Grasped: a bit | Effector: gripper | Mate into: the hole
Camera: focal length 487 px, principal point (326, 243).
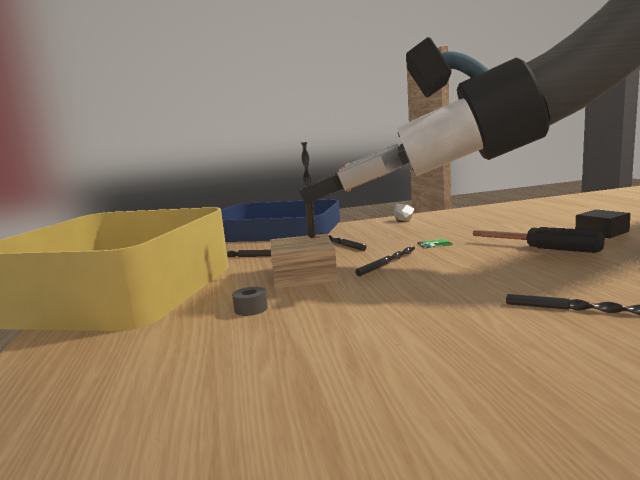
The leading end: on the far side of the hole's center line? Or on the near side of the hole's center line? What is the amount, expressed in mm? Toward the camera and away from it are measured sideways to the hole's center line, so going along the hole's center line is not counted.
Hard to tell from this view: somewhere between 1.0 mm to the far side and 20.0 mm to the far side. A closer look or another angle would help.

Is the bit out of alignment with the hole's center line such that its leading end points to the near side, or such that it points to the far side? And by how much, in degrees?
1.6 degrees to the far side

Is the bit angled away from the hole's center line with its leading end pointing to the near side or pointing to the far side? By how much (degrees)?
1.6 degrees to the far side
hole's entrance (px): (314, 237)
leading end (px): (311, 236)
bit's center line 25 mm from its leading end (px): (309, 211)
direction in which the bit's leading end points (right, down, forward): [0.07, 0.96, 0.26]
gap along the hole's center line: 0.2 mm
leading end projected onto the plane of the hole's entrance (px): (311, 236)
